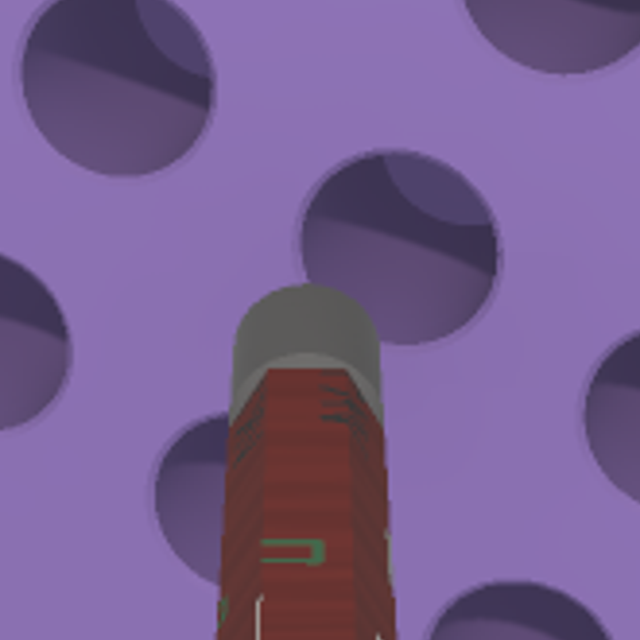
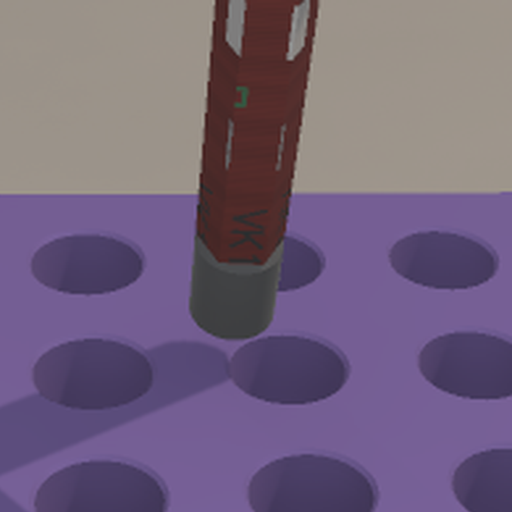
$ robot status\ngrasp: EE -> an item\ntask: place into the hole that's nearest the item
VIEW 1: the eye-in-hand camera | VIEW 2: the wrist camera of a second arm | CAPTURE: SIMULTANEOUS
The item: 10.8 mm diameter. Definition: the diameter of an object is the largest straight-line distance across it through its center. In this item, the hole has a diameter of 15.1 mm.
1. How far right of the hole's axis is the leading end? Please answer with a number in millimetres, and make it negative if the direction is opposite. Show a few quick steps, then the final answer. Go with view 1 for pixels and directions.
Leading end at [306, 345], hole at [396, 252]
Gap along the axis ≈ 6.8 mm
Pushed straight in, it lands at [326, 315]
Its miss has a component of 70.1 px left
Scale that way ≈ 12.97 px/mm
Offset = 70.1 / 12.97 = 5.4 mm
Answer: -5.4

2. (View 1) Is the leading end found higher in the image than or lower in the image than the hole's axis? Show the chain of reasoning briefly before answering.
Leading end at [306, 345], hole at [396, 252]
Gap along the axis ≈ 6.8 mm
Pushed straight in, it lands at [326, 315]
Its miss has a component of 67.4 px down in the image
Scale that way ≈ 12.52 px/mm
Offset = 67.4 / 12.52 = 5.4 mm
Answer: Lower

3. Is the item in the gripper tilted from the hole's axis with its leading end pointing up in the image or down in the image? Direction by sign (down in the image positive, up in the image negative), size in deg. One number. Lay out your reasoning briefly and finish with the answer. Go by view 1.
Leading end at [306, 345]
30 mm back along its center line: [306, 545]
If it were straight, that would be at [200, 505]
The difference has a component of 36.4 px down in the image
At about 14.58 px/mm, that's 36.4 / 14.58 = 2.5 mm
Its rear end leans asin(2.5 / 30) = 5° that way, so its leading end points up in the image
Answer: -5
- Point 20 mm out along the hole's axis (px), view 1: [340, 342]
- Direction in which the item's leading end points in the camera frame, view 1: [0.00, -0.34, 0.94]
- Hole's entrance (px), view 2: [287, 365]
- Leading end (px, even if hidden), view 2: [231, 313]
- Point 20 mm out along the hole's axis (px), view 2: [295, 231]
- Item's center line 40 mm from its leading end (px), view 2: [260, 61]
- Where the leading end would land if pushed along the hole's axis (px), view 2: [229, 357]
